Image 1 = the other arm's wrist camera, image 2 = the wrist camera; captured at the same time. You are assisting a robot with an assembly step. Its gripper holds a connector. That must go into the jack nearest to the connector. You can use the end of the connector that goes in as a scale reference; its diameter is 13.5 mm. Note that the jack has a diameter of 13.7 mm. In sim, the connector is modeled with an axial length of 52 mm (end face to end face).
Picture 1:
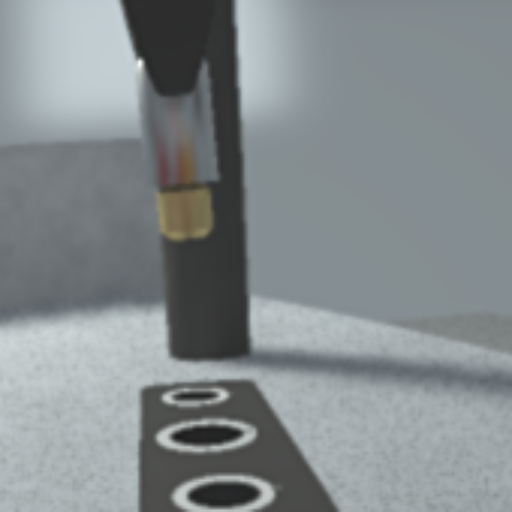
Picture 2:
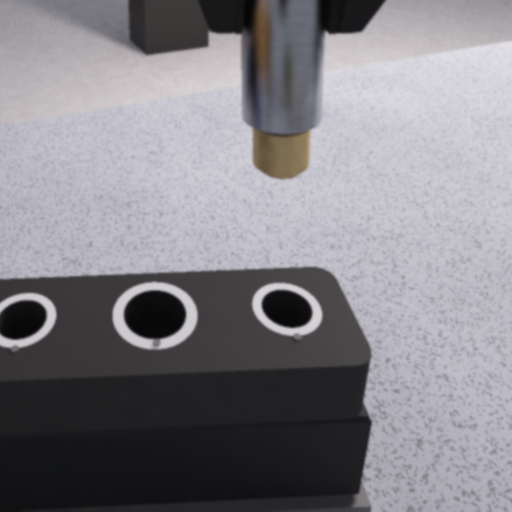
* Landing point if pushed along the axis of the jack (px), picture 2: [269, 308]
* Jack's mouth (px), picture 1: [195, 396]
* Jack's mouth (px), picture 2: [286, 308]
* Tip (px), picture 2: [280, 169]
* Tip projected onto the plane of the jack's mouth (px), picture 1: [196, 400]
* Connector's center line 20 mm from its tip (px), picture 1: [180, 160]
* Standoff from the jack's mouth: 43.9 mm
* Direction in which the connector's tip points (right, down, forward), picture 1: [0.09, 0.94, 0.33]
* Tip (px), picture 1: [187, 236]

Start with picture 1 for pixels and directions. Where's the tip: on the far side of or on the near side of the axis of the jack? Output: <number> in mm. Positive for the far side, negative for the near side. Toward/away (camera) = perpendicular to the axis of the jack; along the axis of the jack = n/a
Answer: -4.7

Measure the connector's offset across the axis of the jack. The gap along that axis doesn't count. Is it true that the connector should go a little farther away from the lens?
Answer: Yes

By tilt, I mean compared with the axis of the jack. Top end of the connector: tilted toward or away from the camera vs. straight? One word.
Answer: toward

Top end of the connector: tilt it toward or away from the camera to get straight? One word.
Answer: away

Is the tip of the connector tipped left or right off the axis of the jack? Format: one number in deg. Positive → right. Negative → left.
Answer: 2.6

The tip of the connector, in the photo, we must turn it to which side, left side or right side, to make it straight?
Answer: left
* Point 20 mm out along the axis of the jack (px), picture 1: [191, 324]
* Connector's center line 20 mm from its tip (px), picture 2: [281, 92]
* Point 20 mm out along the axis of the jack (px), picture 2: [292, 248]

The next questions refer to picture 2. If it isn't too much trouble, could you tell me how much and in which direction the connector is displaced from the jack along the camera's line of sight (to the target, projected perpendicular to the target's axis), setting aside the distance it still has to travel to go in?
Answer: 1.5 mm toward the camera

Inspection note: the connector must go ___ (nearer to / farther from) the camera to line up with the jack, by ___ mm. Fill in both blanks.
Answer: Farther from, 1.5 mm

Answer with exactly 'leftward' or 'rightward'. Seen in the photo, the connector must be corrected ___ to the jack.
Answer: rightward
